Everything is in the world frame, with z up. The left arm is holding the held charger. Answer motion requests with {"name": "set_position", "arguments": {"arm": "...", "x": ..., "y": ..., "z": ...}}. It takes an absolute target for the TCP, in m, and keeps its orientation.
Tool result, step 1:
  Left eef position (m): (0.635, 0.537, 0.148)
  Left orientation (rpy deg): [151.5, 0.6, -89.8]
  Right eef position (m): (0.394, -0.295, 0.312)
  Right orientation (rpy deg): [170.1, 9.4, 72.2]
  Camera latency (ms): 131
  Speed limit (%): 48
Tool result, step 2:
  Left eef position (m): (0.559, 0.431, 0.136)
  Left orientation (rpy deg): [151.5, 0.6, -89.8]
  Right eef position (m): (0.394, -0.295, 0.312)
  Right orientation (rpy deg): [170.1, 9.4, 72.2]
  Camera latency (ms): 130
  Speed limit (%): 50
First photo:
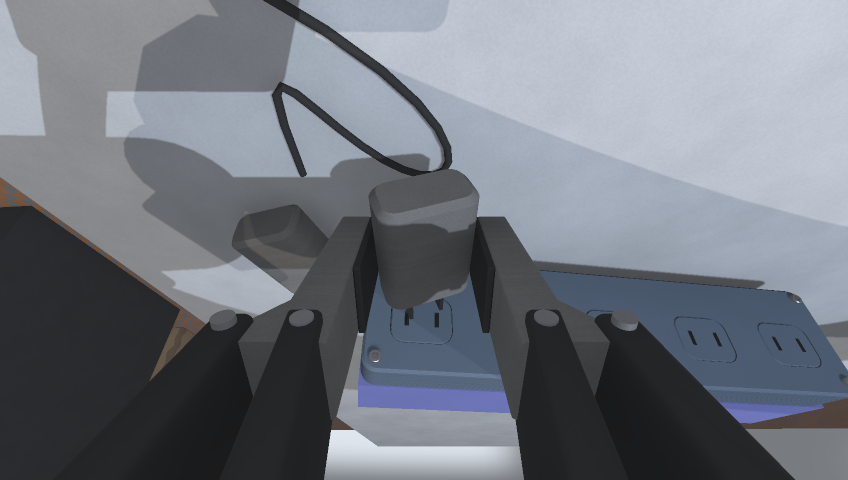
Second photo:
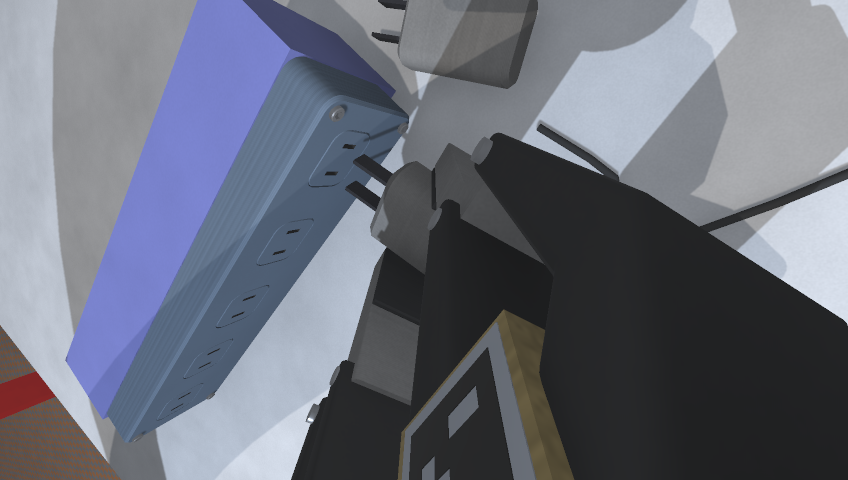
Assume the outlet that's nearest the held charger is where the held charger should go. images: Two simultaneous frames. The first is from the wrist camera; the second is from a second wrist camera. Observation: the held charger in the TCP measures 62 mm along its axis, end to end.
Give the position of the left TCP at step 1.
(0.635, 0.537, 0.148)
